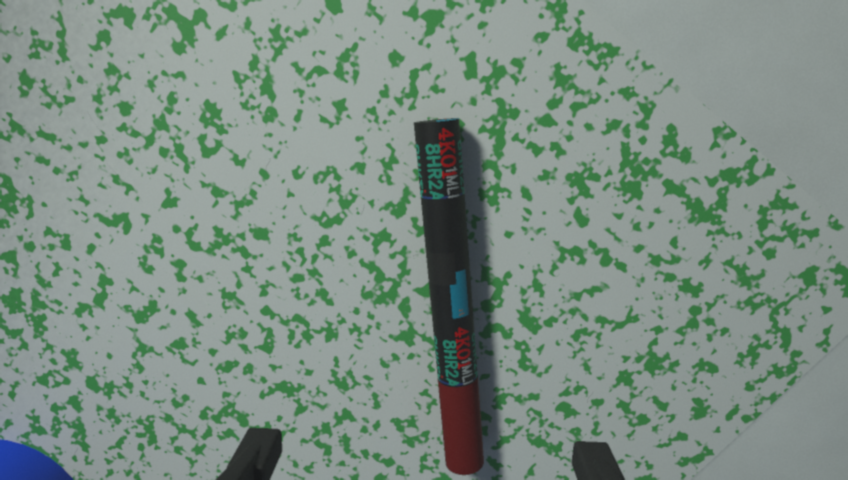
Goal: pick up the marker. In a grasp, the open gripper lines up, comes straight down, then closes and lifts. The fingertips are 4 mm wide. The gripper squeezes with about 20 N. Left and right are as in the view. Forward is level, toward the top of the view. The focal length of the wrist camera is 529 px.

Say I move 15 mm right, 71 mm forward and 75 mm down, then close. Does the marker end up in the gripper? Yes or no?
Yes

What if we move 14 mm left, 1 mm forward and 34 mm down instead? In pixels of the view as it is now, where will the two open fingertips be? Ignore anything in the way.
(270, 367) and (501, 376)

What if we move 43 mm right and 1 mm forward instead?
(453, 439) and (747, 451)

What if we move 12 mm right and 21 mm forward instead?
(324, 366) and (627, 378)
